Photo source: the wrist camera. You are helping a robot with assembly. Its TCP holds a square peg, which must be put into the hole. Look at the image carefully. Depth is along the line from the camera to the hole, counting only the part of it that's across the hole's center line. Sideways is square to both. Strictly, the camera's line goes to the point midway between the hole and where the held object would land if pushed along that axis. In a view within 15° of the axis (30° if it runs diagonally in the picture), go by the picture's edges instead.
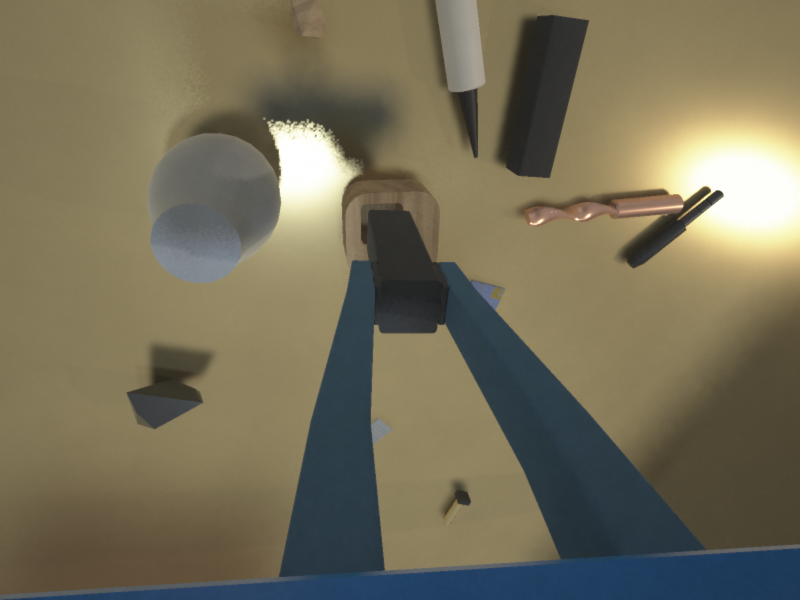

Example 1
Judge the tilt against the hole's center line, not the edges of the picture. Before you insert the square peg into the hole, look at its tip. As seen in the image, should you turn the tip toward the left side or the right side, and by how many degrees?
The left side, 3 degrees
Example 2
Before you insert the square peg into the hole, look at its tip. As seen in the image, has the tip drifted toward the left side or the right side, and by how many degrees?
The right side, 3 degrees
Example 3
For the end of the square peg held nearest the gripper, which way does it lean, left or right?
left
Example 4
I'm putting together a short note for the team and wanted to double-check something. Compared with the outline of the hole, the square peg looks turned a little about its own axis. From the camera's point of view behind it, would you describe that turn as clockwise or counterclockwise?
Clockwise
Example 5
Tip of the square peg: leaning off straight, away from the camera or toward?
Away
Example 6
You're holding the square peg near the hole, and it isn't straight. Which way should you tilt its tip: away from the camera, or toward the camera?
toward
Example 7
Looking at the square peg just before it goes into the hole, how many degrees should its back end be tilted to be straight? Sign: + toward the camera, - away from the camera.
-3°
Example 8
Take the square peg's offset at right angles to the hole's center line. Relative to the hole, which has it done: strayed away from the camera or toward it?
toward
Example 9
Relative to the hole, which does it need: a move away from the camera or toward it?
away
